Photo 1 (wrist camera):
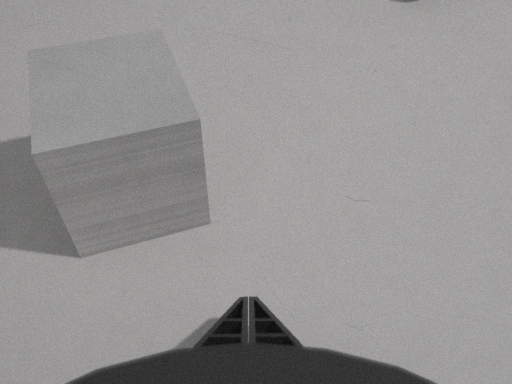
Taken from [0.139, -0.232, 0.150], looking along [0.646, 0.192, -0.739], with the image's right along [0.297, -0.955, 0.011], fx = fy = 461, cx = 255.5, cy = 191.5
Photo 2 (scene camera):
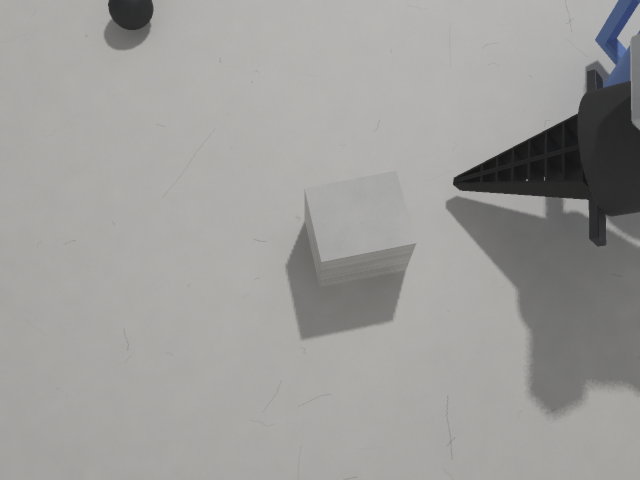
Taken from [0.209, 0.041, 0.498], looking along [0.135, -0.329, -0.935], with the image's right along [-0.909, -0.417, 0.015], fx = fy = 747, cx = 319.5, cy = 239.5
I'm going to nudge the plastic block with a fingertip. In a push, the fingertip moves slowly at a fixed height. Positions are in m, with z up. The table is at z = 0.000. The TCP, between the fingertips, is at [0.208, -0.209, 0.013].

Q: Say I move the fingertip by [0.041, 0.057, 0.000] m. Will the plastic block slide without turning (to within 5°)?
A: Yes
